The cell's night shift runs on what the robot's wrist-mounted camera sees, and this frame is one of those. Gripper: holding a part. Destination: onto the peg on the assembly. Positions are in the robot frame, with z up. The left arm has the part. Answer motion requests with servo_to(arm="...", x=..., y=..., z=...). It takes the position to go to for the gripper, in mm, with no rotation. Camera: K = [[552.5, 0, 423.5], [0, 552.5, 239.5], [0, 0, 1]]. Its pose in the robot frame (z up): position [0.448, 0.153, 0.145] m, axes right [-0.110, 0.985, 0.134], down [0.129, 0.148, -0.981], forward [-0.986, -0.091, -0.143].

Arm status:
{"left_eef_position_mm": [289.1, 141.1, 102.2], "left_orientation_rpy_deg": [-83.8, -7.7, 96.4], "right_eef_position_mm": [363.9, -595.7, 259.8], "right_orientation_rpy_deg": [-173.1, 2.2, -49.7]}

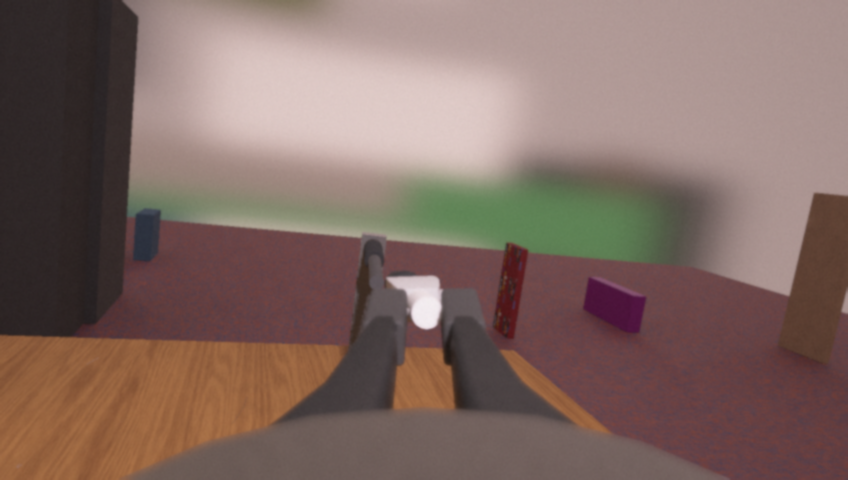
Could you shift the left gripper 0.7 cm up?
servo_to(arm="left", x=289.1, y=141.1, z=109.2)
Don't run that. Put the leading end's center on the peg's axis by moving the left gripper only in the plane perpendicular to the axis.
servo_to(arm="left", x=290.6, y=134.3, z=94.8)
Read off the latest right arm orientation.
[-173.1, 2.2, -49.7]
